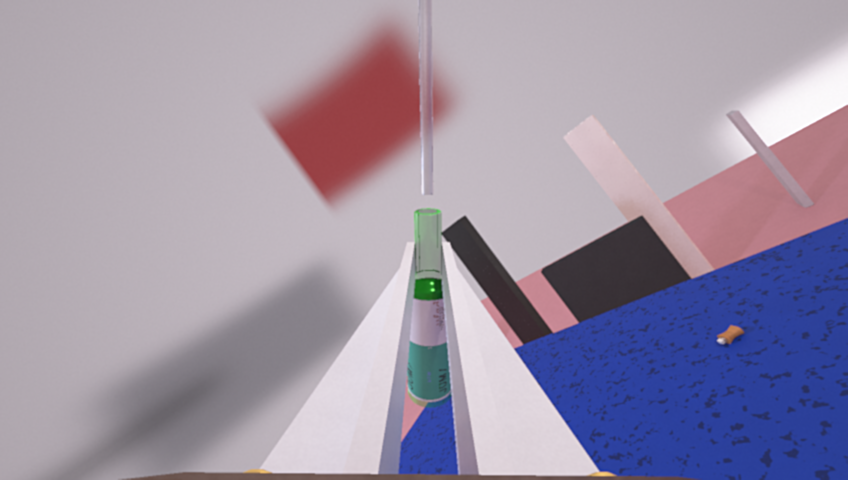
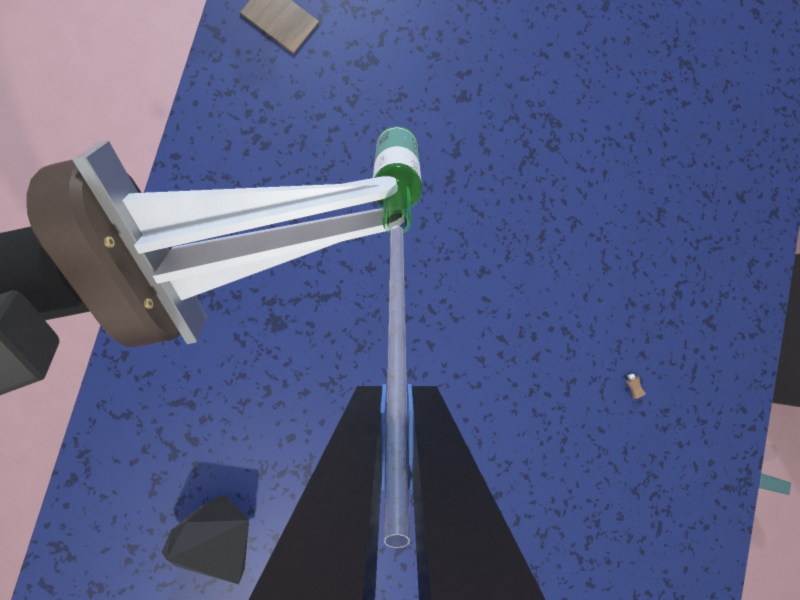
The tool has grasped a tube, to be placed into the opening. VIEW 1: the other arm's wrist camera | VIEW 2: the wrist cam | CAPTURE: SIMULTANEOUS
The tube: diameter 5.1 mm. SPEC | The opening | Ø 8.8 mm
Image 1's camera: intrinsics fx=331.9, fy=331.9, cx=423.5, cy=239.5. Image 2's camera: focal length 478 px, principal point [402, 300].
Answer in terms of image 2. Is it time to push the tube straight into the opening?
Yes. It's lined up and straight, so push it straight in.
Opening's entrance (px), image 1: [427, 211]
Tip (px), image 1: [427, 193]
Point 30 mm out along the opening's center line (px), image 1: [426, 142]
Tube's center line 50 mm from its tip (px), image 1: [425, 69]
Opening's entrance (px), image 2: [396, 222]
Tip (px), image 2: [396, 231]
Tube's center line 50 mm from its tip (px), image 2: [396, 301]
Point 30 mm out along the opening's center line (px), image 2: [396, 258]
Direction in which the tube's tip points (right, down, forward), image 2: [-0.01, -0.58, 0.81]
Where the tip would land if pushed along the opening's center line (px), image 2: [396, 222]
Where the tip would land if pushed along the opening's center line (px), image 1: [427, 211]
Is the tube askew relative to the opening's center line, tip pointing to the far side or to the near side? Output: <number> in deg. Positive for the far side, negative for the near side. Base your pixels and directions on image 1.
0.0
